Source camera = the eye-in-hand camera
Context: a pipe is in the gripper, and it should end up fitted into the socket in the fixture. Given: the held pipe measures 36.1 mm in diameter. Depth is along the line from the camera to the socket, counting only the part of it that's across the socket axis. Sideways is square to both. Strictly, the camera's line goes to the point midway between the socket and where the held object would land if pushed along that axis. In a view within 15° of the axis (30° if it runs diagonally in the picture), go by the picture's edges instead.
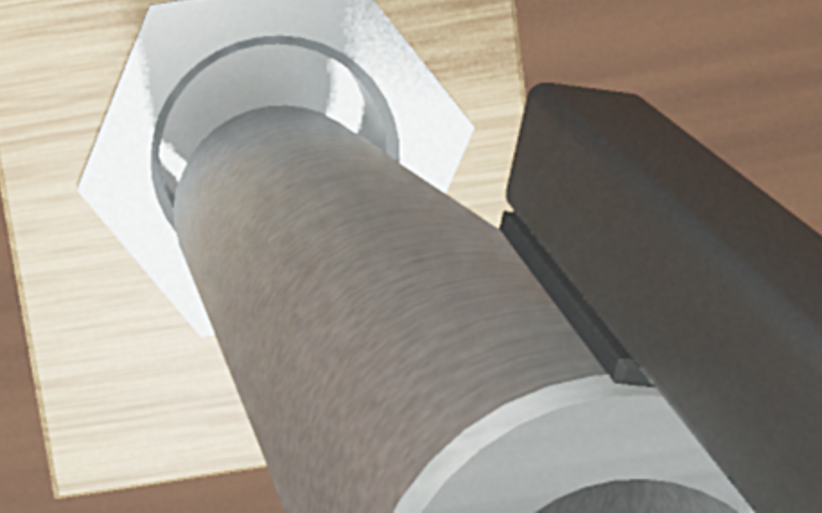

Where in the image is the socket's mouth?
[275, 158]
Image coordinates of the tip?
[281, 212]
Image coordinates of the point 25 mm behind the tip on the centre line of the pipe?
[310, 248]
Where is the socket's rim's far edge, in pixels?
[326, 255]
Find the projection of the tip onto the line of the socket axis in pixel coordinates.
[288, 181]
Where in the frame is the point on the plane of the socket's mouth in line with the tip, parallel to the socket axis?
[268, 188]
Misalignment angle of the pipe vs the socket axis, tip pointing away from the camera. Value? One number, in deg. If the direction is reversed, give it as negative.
+5
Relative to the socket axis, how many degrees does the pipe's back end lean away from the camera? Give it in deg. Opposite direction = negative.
-5
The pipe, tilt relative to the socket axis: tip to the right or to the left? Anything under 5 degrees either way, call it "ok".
ok
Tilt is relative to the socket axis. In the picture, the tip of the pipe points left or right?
left
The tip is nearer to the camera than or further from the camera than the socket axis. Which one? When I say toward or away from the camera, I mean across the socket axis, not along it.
further
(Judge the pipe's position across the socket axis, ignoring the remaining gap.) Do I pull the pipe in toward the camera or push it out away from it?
Pull it in toward the camera, 4.2 mm.
